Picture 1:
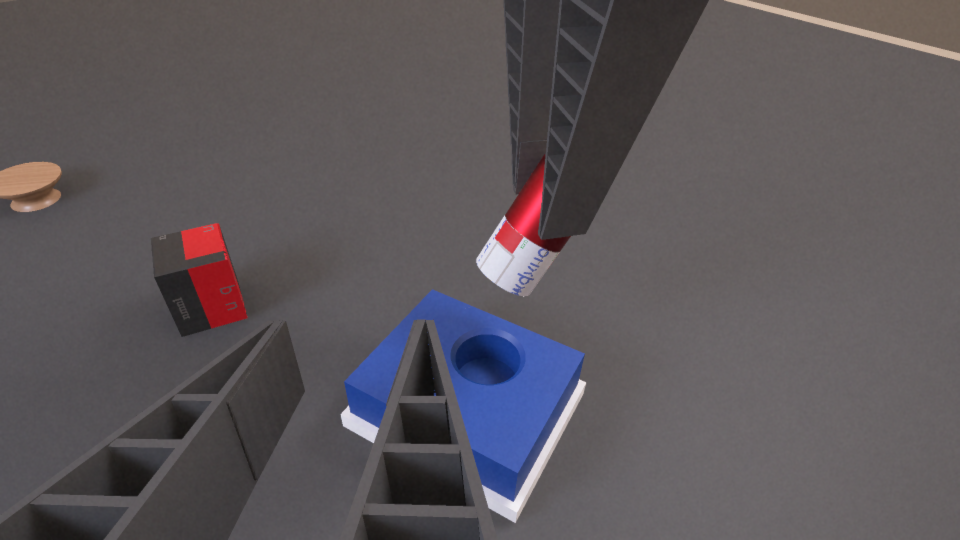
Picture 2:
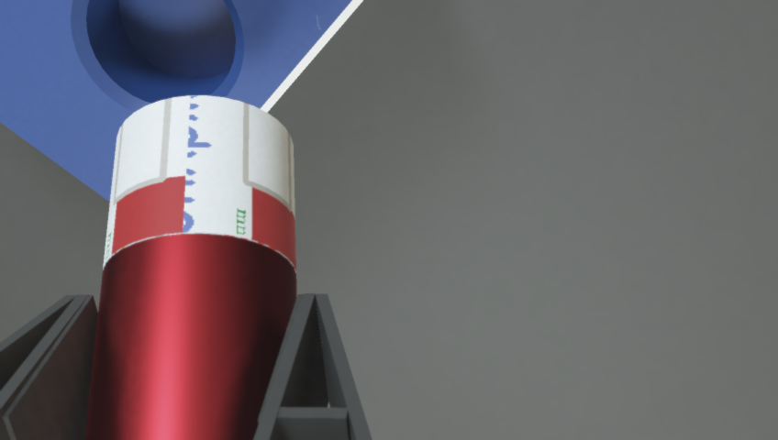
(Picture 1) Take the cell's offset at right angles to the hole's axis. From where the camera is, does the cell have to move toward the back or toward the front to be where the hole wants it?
front
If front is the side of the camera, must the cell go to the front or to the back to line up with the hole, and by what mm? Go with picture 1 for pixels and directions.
To the front, 17.7 mm.
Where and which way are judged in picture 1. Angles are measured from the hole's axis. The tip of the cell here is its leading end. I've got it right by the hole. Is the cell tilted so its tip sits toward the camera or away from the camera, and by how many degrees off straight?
Tip toward the camera, 19°
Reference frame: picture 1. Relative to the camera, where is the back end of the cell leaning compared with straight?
Away from the camera
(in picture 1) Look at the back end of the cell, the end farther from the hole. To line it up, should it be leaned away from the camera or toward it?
Toward it
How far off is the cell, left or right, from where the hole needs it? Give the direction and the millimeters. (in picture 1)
3.9 mm right
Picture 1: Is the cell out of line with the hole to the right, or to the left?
right
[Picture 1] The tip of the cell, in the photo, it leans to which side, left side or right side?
left
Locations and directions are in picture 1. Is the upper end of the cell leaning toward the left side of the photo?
No
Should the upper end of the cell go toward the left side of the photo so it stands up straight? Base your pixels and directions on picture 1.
Yes
